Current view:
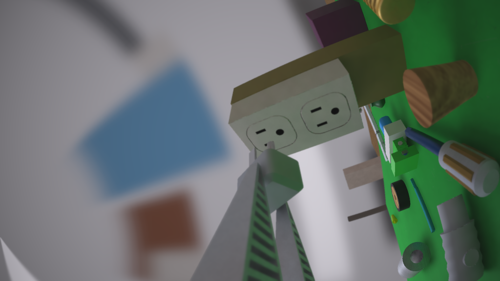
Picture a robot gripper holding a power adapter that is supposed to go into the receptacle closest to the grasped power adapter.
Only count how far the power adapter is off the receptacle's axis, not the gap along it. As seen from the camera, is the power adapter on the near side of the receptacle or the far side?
far
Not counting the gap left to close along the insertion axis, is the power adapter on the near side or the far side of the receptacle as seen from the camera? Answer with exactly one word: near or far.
far
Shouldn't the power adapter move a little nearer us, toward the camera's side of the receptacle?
Yes
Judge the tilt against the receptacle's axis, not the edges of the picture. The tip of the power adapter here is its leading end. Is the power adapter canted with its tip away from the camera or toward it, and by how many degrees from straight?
Tip away from the camera, 2°
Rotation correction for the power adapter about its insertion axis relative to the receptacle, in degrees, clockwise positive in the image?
+28
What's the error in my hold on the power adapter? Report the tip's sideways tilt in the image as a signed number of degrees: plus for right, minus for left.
-3°
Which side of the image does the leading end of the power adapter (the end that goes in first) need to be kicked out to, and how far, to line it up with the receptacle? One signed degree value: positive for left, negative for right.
-3°
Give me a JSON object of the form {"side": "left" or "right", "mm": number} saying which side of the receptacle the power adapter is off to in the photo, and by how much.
{"side": "left", "mm": 4.5}
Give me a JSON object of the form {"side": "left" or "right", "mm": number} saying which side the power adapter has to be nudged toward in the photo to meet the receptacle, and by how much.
{"side": "right", "mm": 4.5}
